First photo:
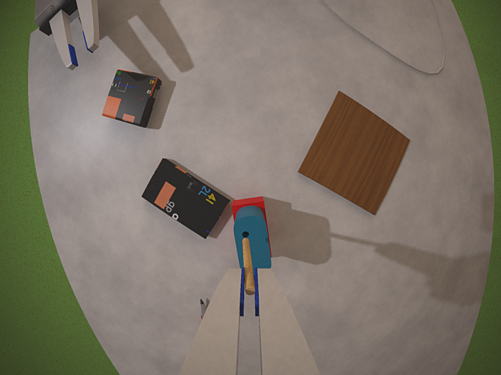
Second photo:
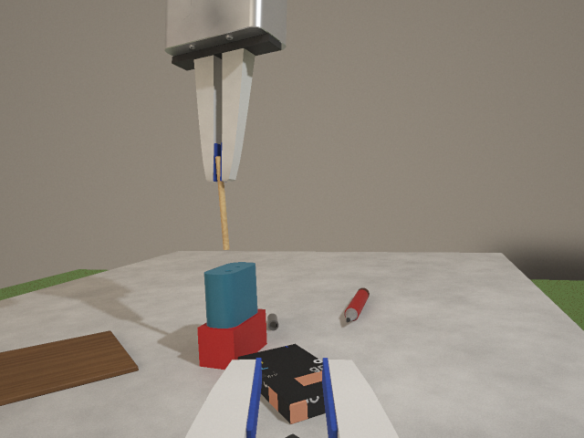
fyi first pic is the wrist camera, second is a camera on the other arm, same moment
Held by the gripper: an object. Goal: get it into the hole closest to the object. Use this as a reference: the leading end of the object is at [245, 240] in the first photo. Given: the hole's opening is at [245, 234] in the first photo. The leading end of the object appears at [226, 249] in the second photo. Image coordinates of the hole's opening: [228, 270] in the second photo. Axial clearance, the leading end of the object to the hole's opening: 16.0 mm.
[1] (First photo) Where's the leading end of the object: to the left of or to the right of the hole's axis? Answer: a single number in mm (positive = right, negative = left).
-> 0.0
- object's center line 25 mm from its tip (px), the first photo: [246, 254]
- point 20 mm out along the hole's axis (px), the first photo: [245, 243]
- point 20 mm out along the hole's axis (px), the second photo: [226, 244]
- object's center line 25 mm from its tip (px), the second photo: [223, 216]
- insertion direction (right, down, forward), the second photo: [0.04, 1.00, 0.07]
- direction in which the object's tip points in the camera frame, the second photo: [0.08, 1.00, 0.05]
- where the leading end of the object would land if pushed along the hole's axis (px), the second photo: [227, 270]
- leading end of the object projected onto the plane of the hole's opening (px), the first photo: [245, 234]
